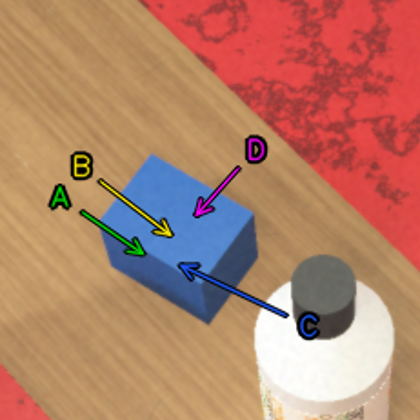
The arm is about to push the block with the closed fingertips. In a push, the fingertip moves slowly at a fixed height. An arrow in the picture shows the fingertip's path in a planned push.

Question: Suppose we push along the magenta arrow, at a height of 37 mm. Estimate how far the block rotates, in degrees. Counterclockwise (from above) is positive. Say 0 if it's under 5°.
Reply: 0
